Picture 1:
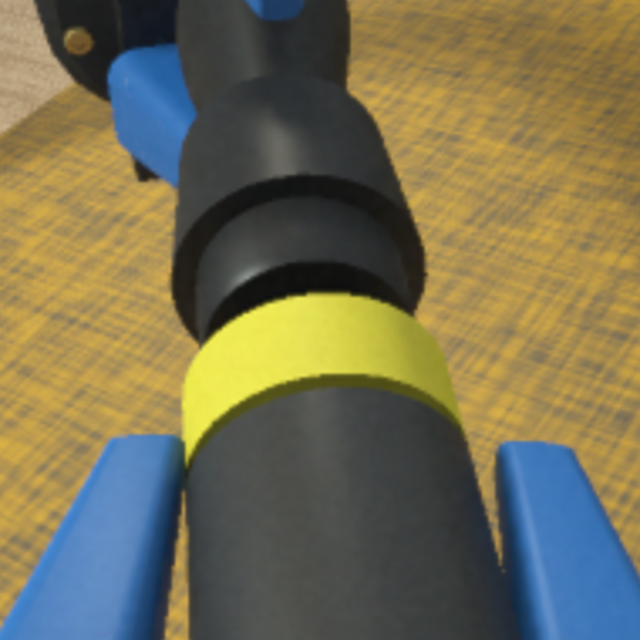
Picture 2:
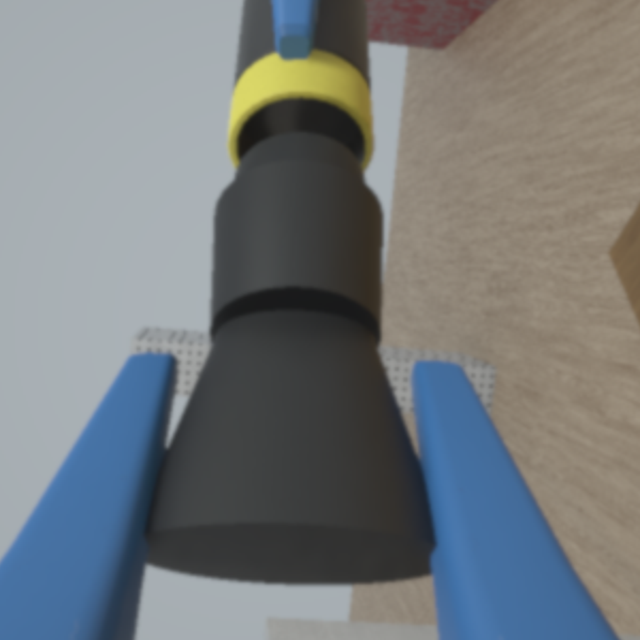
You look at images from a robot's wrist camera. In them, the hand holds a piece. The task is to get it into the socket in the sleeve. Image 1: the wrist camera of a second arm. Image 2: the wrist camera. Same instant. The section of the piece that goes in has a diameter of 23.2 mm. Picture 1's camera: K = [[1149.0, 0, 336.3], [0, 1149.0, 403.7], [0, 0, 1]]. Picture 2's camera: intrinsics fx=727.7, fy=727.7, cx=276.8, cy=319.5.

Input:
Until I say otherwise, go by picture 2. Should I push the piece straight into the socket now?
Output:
Yes. It's lined up and straight, so push it straight in.
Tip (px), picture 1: (309, 343)
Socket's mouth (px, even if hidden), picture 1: (316, 395)
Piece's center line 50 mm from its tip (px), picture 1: (273, 100)
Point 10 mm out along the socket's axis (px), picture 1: (307, 330)
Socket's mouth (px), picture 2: (300, 150)
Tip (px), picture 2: (299, 180)
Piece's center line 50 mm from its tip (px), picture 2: (292, 437)
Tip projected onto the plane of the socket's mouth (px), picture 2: (300, 150)
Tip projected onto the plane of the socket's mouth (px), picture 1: (316, 395)
